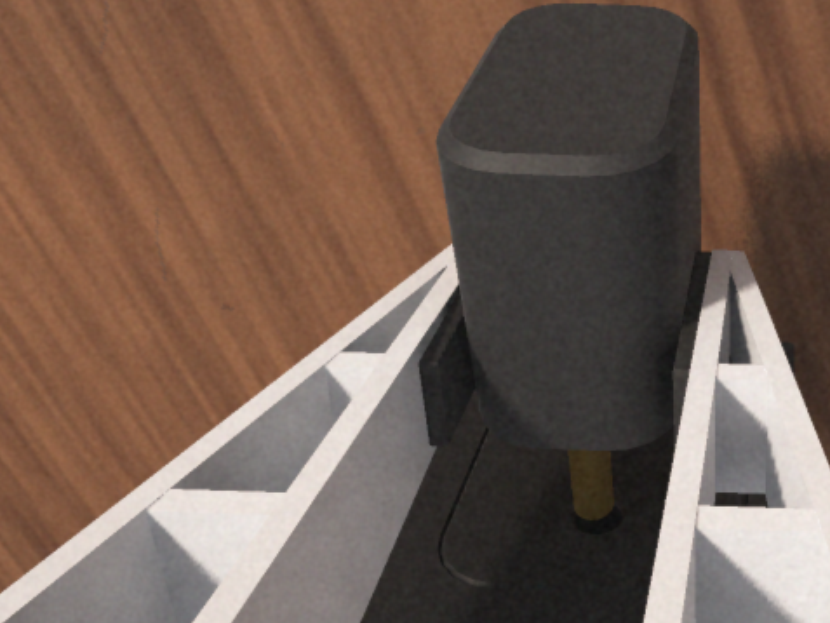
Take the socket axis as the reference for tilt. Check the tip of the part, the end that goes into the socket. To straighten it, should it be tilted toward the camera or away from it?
Toward the camera

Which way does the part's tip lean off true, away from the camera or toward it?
Away

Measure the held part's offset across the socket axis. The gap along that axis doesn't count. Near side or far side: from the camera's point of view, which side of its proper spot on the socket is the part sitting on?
Near side

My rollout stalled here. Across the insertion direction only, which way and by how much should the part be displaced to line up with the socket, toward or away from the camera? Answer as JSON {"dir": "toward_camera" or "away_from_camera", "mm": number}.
{"dir": "away_from_camera", "mm": 1.1}

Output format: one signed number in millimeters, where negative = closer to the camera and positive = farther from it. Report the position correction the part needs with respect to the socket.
1.1
